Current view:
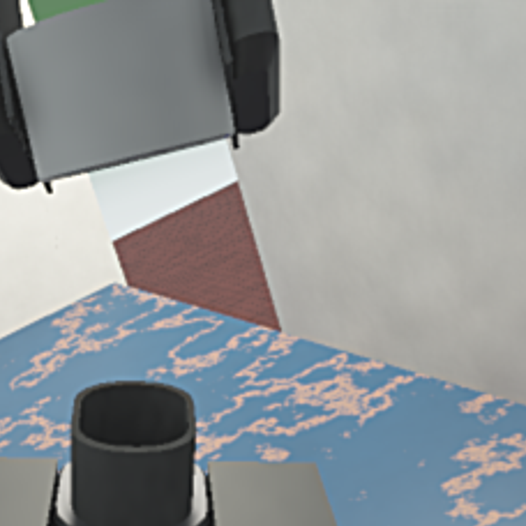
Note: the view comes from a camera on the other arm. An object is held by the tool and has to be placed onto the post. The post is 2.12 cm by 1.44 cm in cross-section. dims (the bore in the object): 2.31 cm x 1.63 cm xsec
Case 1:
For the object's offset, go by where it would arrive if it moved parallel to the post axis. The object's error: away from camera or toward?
Toward the camera.

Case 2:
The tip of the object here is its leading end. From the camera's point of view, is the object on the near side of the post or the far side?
The near side.

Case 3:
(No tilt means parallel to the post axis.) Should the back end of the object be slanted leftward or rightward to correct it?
It should be slanted rightward.

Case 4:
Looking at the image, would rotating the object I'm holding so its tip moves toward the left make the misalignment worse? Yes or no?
No

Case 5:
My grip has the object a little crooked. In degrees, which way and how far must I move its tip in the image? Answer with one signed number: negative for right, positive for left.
13.3°

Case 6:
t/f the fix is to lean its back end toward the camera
true
